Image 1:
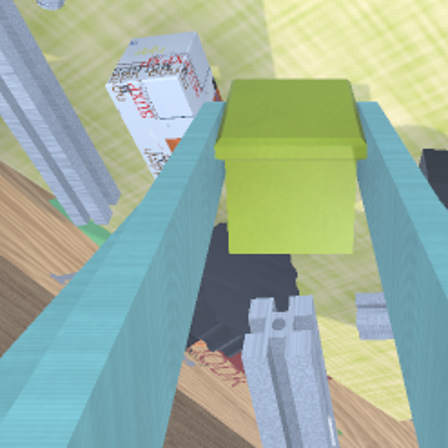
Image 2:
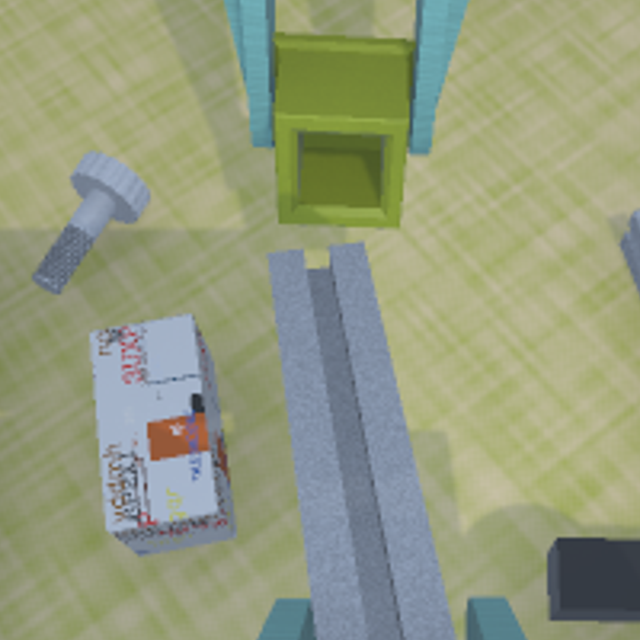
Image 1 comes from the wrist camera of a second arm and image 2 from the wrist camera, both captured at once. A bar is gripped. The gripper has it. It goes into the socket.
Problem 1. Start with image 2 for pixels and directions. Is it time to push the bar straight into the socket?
No. Tilt the bar's back end 8.9 deg left, pivoting on its tip. Twist it 3.9 deg clockwise, as seen from its back end. Move the bar 0.3 cm right and 0.1 cm farther from the camera. Then slide it straight in.
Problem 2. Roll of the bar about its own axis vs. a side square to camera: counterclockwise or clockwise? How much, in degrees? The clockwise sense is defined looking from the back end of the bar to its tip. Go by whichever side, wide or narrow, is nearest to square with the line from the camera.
Clockwise, 3.6 deg
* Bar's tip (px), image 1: [278, 324]
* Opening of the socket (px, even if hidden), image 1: [290, 213]
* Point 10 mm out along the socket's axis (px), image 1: [290, 252]
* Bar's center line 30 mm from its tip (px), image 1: [298, 420]
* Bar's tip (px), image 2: [319, 284]
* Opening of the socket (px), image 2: [340, 176]
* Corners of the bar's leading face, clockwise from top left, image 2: [267, 252], [363, 241], [366, 312], [277, 323]
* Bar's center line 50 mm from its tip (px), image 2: [365, 547]
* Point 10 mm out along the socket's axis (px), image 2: [338, 211]
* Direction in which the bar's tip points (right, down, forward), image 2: [-0.16, -0.78, 0.61]
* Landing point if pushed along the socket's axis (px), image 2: [325, 172]
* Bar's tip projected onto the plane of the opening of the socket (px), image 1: [278, 215]
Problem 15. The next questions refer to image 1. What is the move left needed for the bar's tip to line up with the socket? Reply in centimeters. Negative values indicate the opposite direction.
-0.3
